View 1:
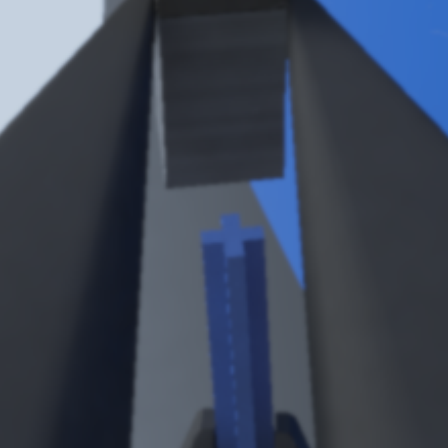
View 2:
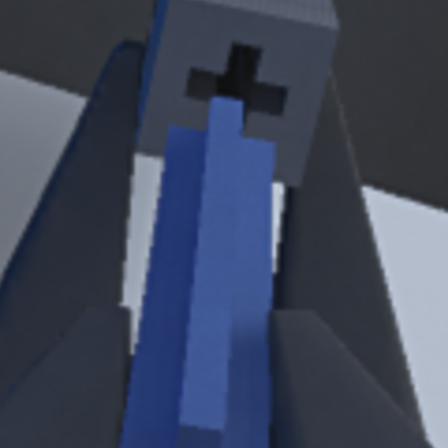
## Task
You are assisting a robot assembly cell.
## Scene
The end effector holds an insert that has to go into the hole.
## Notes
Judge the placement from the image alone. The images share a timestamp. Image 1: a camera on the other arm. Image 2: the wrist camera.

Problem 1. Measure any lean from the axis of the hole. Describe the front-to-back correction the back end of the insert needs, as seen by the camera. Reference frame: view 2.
Leaning toward the camera
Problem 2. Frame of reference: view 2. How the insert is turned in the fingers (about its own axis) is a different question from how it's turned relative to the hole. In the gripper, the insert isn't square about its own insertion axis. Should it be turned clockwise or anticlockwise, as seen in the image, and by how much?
anticlockwise, 9°
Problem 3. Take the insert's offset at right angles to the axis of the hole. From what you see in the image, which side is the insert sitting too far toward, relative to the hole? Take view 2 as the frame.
The left
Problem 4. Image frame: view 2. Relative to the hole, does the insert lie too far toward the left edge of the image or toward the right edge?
It lies too far toward the left edge.
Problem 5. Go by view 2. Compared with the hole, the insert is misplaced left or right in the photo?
Left
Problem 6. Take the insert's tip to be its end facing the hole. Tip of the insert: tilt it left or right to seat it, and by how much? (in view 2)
Left by 3°
